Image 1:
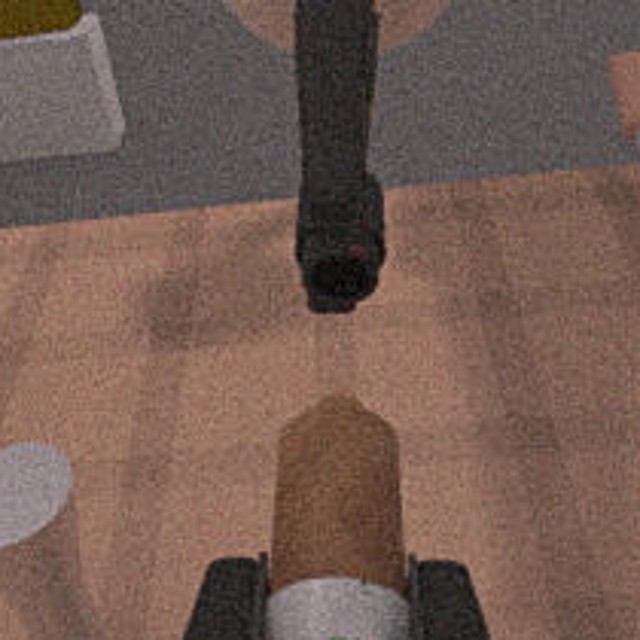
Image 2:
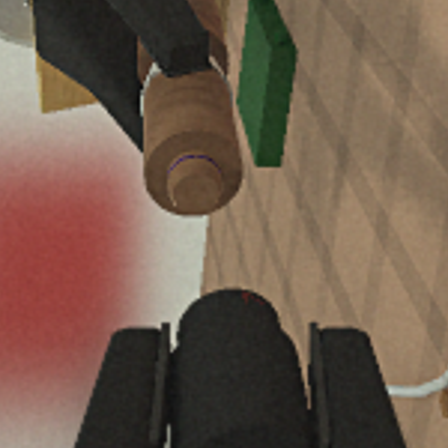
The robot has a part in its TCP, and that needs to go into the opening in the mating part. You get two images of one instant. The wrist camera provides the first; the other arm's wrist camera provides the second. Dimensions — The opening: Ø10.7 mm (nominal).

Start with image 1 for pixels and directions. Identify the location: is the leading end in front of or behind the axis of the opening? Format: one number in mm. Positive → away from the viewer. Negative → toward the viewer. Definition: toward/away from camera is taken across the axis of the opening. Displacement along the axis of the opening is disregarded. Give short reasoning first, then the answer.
Image 1: leading end at x=338, y=412, opening at x=340, y=279
Image 2: leading end at x=195, y=193, opening at x=228, y=329
Let g be the gap along the axis, d the offset away from image 1's camera, and s the offset to the right in image 1
s ≈ -0.1 mm
In image 1 it looks 19.8 mm out along the axis: 0.68 g + 0.73 d = 19.8
In image 2 it looks -2.6 mm across the axis (right is positive): 1.0 d - 0.1 s = -2.6
Solving: g = 31.9 mm, d = -2.6 mm
Final answer: -2.6
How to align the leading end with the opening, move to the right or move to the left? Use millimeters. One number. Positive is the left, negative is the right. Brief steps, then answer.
Leading end at x=338, y=412, opening at x=340, y=279
Gap along the axis ≈ 31.7 mm
Pushed straight in, it lands at x=339, y=268
Its miss has a component of 0.3 px to the left
Scale that way ≈ 5.57 px/mm
Offset = 0.3 / 5.57 = 0.1 mm
Final answer: -0.1
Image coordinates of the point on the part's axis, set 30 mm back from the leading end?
x=337, y=608
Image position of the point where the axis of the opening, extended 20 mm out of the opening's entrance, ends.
x=339, y=364
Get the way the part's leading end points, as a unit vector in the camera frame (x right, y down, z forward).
[0.01, -0.55, 0.83]
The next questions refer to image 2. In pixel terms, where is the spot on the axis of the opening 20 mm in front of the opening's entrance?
x=216, y=236
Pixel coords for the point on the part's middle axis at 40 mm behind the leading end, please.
x=185, y=81
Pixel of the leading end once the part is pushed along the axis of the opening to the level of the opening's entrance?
x=209, y=330
